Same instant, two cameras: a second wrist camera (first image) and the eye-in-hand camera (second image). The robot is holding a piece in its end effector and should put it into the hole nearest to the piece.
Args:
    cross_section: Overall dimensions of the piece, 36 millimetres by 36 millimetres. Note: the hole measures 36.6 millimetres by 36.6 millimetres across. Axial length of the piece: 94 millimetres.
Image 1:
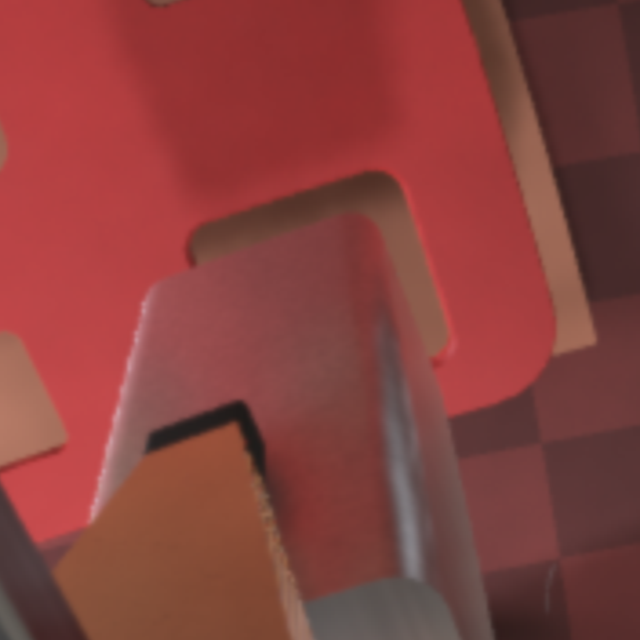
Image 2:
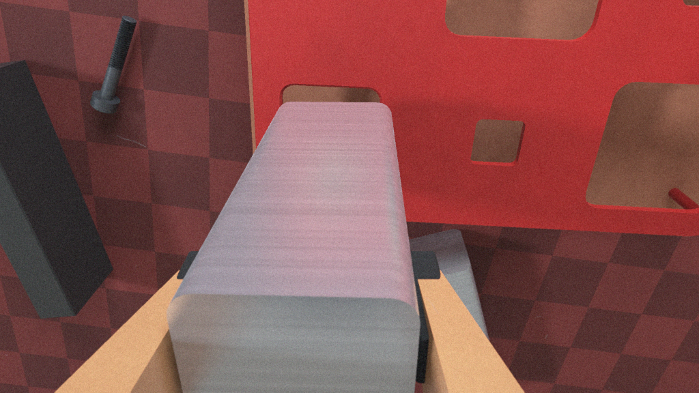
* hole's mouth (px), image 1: (322, 295)
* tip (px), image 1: (296, 352)
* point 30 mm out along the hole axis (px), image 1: (328, 369)
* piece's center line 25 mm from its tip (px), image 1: (297, 428)
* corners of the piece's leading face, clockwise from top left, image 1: (134, 290), (370, 203), (450, 416), (230, 489)
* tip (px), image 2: (334, 156)
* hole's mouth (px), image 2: (330, 134)
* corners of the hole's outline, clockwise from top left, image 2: (281, 85), (380, 89), (374, 180), (283, 175)
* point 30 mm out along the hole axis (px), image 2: (322, 166)
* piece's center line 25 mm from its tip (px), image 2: (329, 189)
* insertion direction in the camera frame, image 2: [0.04, -0.46, 0.89]
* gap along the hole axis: 29.5 mm
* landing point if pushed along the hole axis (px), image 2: (340, 126)
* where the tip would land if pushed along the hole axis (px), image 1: (294, 281)

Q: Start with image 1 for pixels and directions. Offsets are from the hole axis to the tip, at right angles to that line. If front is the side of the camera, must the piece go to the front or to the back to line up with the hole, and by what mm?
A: To the back, 2.7 mm.

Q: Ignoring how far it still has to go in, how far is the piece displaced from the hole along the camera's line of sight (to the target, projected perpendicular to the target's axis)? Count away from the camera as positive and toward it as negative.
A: -2.7 mm

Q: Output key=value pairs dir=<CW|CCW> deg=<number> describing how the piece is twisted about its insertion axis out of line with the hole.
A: dir=CCW deg=2

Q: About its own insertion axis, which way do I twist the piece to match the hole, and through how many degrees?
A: Clockwise, through 2 degrees.

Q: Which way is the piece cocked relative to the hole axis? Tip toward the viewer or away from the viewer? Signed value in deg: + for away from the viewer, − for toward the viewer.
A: 0

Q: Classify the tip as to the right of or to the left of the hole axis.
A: left

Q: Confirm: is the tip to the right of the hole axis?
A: no

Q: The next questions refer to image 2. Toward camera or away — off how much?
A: 4.2 mm toward the camera.

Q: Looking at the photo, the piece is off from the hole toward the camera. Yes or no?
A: Yes

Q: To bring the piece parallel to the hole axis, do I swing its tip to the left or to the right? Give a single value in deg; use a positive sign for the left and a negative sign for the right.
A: 0
